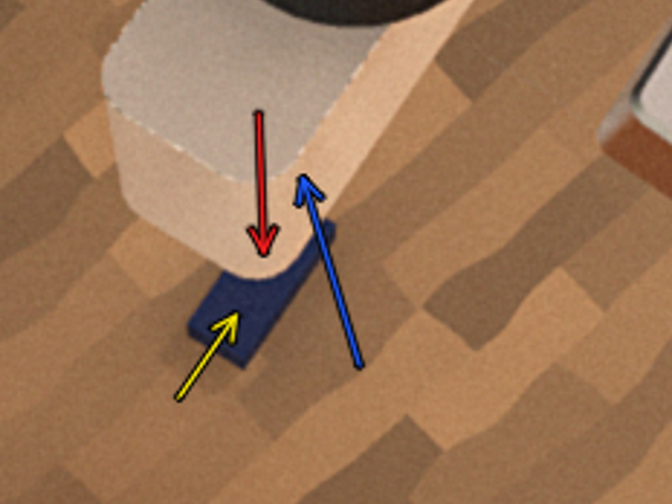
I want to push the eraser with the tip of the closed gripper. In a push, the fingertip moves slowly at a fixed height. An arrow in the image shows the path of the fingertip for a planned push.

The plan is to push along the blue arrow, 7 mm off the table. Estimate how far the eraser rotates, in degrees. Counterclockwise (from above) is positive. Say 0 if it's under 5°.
32

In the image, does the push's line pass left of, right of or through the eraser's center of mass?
Right of it

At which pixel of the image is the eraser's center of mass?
(262, 280)
